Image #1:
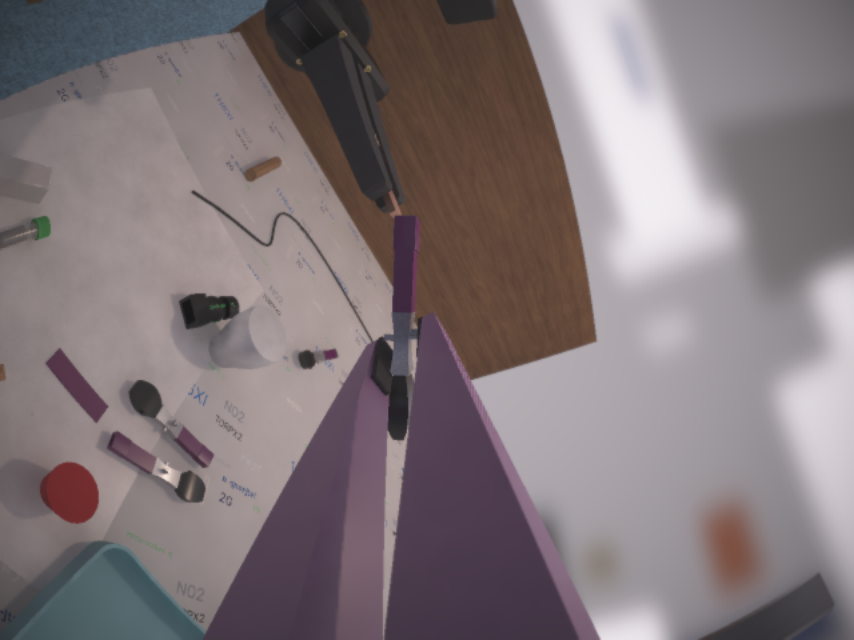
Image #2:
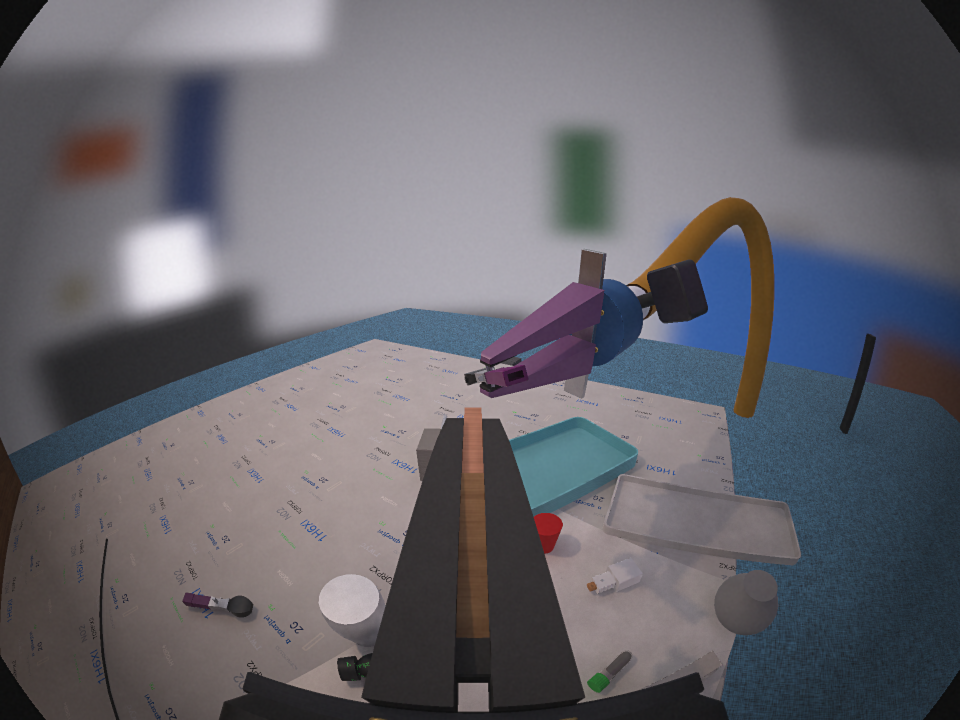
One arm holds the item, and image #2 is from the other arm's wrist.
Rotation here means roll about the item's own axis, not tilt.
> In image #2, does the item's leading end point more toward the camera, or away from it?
toward
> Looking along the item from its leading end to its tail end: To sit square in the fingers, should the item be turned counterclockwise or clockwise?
clockwise
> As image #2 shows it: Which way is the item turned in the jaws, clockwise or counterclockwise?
counterclockwise
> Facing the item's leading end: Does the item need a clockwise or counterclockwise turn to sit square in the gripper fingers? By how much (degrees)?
clockwise, 9 deg
